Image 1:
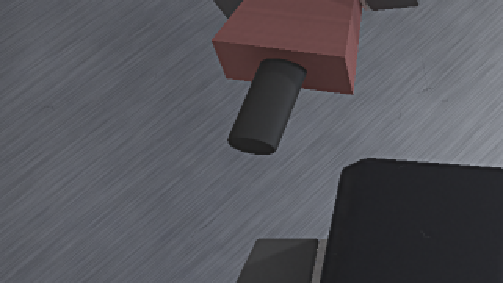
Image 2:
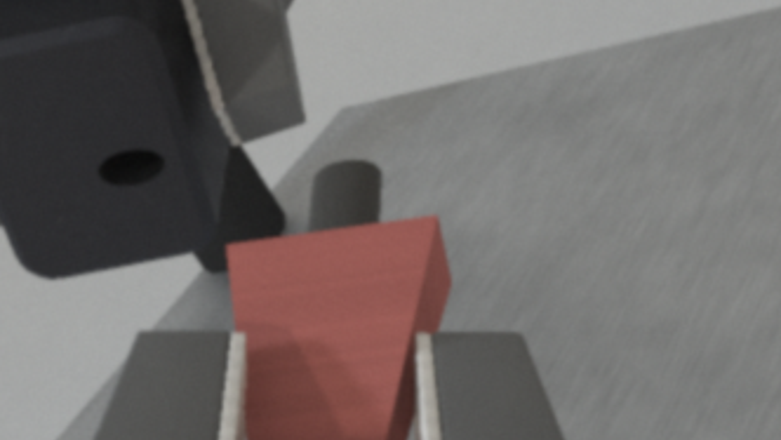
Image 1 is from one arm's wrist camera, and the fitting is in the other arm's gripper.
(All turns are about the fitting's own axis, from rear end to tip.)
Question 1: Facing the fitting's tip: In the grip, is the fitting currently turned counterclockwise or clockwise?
clockwise
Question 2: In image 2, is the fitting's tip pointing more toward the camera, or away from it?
away
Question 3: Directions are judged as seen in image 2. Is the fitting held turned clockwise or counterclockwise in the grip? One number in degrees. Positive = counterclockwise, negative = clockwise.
13
